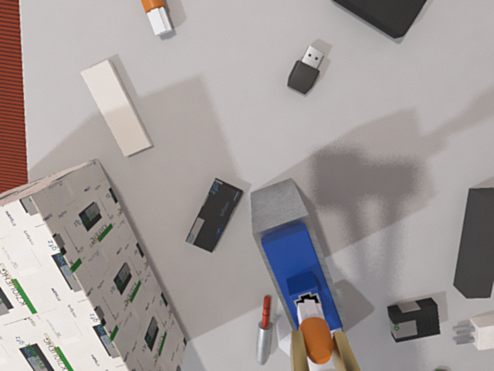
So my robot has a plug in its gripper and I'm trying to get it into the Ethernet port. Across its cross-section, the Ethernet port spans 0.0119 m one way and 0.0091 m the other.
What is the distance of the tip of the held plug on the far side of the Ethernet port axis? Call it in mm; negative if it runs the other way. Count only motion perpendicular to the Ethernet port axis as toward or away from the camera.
-2.7
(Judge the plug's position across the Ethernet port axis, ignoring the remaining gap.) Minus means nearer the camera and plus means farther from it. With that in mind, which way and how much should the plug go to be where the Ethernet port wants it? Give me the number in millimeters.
+2.7 mm
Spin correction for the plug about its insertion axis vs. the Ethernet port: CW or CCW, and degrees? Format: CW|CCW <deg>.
CCW 22
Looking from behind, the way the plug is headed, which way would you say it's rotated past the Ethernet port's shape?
Clockwise.
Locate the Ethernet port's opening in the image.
(307, 303)
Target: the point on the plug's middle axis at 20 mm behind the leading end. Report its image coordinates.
(315, 335)
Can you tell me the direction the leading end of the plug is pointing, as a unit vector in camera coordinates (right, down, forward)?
[0.03, -0.31, 0.95]
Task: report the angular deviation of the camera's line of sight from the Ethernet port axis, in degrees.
38
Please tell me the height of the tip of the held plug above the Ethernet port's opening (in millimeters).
7.6
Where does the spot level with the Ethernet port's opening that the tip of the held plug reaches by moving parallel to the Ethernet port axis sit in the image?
(306, 299)
